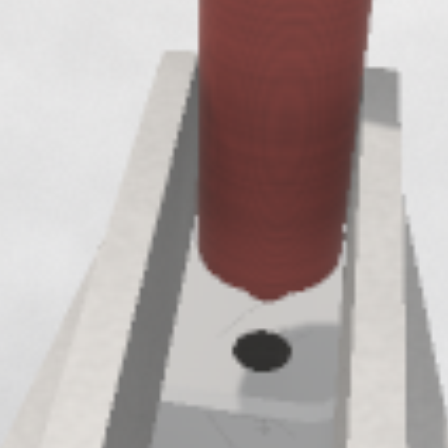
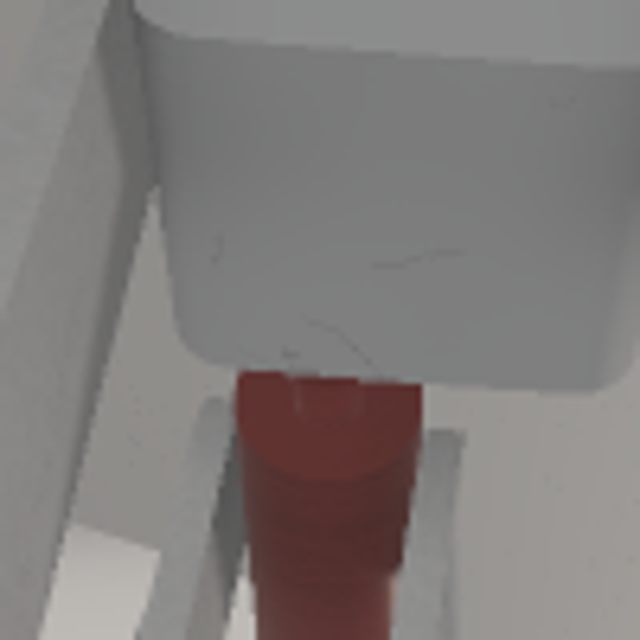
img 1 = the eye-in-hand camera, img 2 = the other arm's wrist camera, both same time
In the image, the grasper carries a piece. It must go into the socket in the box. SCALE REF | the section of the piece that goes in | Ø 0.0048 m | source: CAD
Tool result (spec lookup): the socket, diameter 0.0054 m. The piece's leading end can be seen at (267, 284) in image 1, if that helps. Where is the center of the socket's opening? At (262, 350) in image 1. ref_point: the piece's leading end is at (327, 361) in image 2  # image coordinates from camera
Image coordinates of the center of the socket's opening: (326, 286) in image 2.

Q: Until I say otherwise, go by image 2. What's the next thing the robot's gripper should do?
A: It's lined up and straight, so guide it straight in.
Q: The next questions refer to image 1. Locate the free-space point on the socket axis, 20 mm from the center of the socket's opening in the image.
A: (272, 191)
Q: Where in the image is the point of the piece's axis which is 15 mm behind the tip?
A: (275, 156)
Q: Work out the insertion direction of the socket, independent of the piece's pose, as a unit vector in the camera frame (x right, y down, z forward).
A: [-0.05, 0.84, 0.53]
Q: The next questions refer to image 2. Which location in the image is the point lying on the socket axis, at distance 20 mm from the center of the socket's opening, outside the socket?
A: (331, 441)
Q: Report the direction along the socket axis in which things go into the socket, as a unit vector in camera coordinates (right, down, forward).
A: [0.03, -0.72, -0.69]
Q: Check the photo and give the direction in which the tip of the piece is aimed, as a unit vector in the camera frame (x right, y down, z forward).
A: [0.03, -0.73, -0.69]
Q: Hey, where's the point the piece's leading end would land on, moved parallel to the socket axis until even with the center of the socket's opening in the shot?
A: (324, 287)
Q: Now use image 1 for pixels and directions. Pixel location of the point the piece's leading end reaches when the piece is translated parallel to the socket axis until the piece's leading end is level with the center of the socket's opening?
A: (262, 351)
